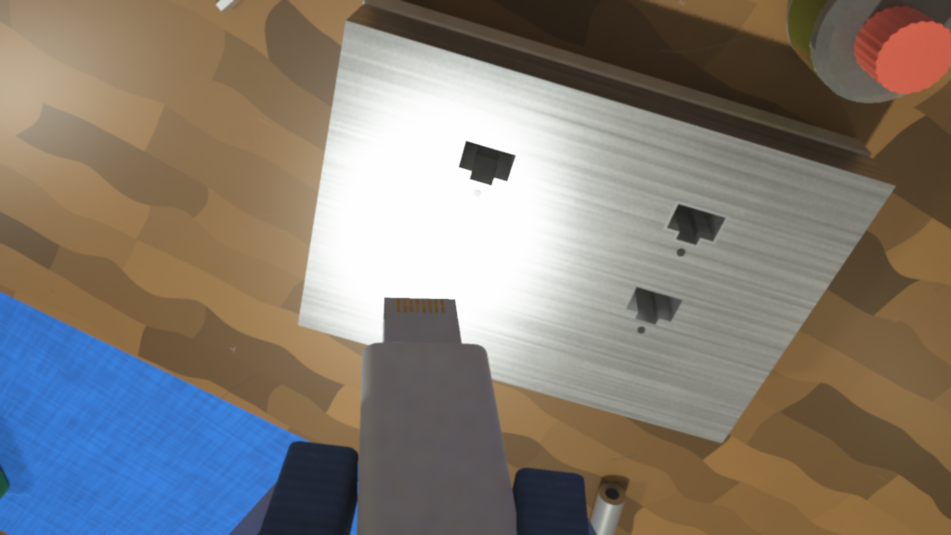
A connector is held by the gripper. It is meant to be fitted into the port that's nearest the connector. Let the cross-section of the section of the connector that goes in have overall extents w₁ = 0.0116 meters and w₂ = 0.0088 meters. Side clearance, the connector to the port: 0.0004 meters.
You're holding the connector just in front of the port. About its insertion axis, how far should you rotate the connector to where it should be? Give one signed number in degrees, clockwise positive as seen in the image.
+8°

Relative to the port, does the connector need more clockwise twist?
Yes.

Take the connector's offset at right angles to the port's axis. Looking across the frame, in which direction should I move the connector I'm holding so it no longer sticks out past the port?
To the right.

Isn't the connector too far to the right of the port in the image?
No

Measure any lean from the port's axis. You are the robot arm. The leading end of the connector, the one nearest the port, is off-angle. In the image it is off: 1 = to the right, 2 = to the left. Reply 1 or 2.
2

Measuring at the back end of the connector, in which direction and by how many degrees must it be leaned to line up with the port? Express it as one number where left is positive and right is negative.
+13°
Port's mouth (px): (486, 161)
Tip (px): (418, 312)
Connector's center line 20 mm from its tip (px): (424, 401)
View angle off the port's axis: 25°
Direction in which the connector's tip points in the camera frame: [-0.11, -0.58, 0.81]
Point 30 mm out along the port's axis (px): (472, 223)
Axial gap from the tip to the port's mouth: 61 mm
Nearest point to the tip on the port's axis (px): (450, 315)
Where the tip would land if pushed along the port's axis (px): (464, 160)
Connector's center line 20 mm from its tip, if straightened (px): (393, 397)
